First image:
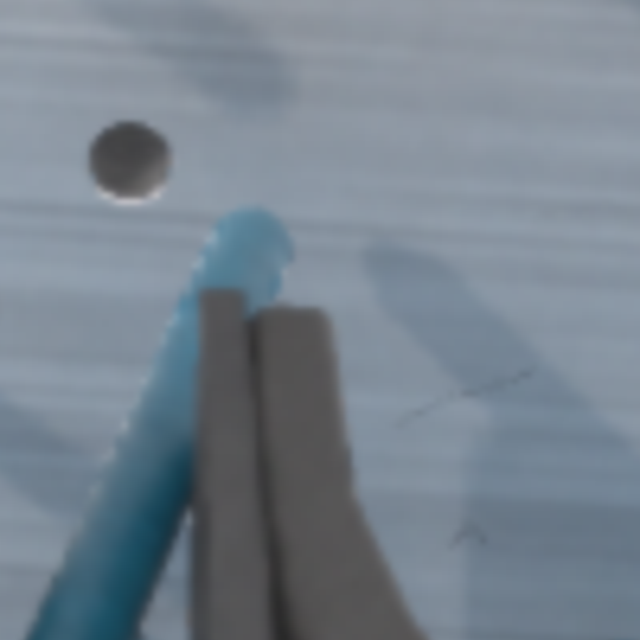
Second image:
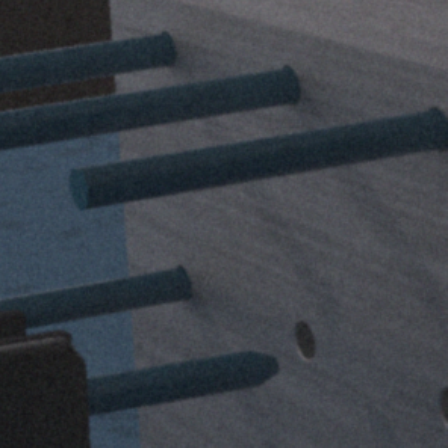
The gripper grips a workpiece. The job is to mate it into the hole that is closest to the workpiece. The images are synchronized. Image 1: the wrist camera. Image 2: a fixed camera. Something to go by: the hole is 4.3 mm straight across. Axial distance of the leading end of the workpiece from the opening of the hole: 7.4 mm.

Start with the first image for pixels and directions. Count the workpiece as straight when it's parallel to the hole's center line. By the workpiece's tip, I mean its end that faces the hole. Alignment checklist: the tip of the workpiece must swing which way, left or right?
left
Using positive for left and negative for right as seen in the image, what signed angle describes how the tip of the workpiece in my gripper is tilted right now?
-10°
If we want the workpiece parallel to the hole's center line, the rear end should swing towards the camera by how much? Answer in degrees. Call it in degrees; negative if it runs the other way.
+2
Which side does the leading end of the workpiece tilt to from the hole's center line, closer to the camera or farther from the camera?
closer
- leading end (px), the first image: (260, 224)
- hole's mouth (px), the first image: (129, 163)
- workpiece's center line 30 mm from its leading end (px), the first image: (126, 534)
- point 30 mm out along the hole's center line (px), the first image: (97, 434)
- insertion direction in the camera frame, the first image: [0.05, -0.47, 0.88]
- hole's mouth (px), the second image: (304, 341)
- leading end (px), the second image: (275, 364)
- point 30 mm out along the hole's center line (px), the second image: (57, 387)
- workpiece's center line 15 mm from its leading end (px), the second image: (141, 387)
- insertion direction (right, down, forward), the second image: [0.95, -0.13, 0.29]
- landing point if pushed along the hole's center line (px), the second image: (336, 353)
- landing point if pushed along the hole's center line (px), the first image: (261, 166)
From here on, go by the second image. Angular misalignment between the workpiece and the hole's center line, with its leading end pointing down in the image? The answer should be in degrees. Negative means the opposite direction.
+1
